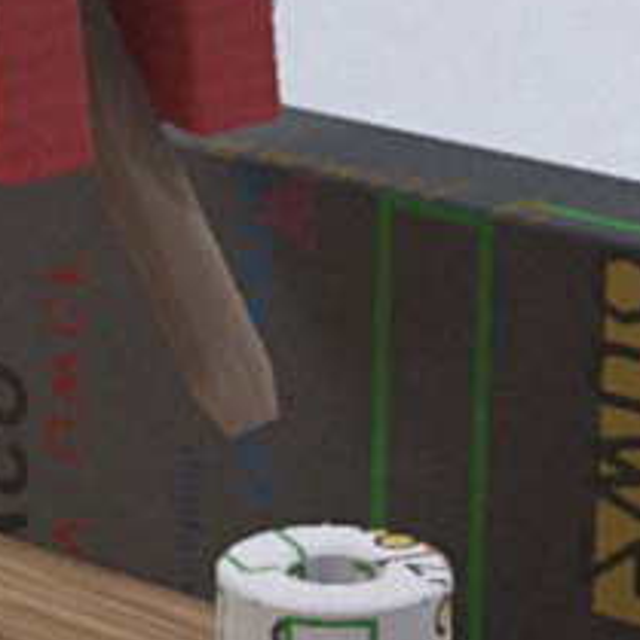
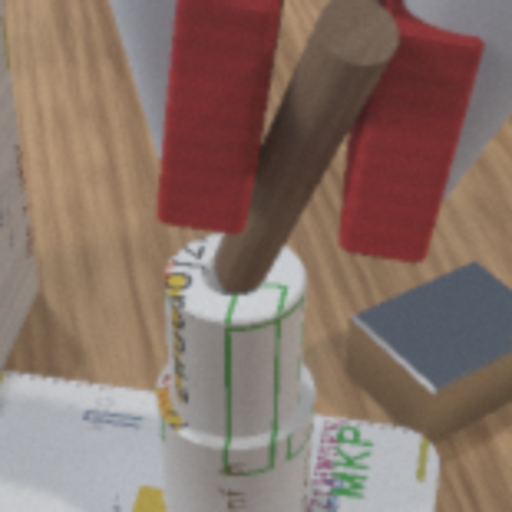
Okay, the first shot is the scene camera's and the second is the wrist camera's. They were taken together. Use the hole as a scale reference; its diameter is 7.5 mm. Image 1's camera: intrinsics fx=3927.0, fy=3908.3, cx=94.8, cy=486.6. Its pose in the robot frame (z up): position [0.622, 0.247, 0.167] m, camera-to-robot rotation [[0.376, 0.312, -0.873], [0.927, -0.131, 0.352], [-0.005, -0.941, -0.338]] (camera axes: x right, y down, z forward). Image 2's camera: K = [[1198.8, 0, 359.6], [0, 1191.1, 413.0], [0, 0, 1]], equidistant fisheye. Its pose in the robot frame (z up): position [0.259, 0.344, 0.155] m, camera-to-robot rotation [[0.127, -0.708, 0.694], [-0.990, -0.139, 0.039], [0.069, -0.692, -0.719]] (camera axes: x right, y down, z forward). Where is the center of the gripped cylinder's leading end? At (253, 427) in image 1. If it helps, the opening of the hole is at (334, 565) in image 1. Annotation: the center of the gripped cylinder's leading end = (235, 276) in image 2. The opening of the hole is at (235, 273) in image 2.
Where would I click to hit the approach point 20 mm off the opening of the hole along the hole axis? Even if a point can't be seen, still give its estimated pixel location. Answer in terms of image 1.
(338, 312)

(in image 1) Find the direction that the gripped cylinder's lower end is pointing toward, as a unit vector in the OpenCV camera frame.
[0.41, 0.91, 0.02]

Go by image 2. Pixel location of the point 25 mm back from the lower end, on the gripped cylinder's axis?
(282, 179)

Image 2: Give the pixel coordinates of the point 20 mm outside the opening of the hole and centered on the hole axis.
(235, 139)

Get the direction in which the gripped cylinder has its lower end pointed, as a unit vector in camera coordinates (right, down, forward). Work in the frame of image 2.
[-0.27, 0.26, 0.93]

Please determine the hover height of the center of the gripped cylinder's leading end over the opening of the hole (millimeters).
8

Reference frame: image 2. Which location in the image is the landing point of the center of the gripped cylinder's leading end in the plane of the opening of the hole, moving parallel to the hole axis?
(235, 329)

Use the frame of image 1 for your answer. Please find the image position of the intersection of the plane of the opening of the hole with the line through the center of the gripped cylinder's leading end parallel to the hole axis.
(252, 525)

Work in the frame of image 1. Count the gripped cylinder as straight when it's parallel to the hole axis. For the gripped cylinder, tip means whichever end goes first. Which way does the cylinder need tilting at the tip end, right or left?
Left

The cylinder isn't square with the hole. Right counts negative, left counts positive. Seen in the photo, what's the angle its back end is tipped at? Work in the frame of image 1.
25°

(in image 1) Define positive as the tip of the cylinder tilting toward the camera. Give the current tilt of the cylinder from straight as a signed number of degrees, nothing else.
17

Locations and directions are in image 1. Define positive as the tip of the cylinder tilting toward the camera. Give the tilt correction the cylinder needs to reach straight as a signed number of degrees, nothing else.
-17

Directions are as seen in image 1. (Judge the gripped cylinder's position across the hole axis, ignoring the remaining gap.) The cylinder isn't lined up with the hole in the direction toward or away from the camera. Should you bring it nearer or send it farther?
Nearer

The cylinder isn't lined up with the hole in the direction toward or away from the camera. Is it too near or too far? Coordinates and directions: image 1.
Too far

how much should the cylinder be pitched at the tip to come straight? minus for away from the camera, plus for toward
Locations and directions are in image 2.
+28°

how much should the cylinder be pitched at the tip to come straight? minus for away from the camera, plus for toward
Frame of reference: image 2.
+28°

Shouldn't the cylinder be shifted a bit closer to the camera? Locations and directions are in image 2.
No

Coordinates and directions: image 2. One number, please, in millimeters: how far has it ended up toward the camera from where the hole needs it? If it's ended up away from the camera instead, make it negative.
+10 mm
